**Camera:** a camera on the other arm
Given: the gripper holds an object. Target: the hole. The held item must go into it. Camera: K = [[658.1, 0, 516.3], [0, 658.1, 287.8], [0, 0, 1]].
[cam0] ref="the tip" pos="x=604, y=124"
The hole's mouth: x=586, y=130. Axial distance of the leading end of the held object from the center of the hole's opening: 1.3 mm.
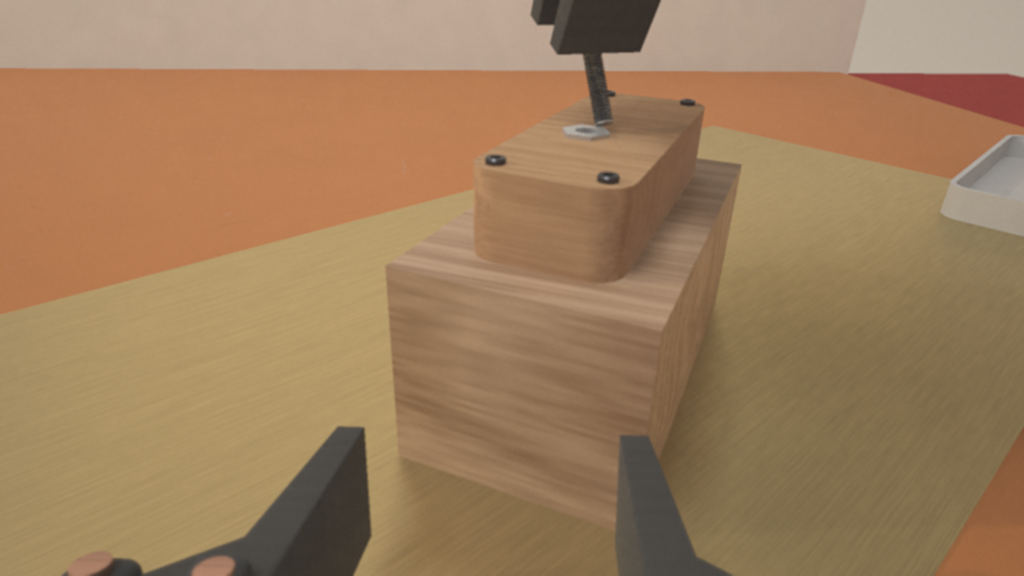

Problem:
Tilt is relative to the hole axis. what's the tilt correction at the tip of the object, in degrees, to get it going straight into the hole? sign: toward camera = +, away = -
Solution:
-26°

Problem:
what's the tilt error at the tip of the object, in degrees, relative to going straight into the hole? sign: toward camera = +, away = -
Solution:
+26°

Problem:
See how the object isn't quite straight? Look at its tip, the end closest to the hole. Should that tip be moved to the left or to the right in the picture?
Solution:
Left

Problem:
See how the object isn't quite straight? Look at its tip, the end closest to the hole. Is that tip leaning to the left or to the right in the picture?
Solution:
Right

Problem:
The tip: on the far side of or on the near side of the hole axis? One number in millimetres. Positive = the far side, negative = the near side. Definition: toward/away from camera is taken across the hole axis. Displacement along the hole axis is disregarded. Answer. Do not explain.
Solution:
2.1
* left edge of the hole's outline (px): x=574, y=129
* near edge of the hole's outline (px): x=585, y=133
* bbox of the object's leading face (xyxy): [594, 121, 613, 127]
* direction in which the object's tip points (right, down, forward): [0.17, 0.99, 0.00]
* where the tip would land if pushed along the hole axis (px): x=603, y=129
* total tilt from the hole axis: 30°
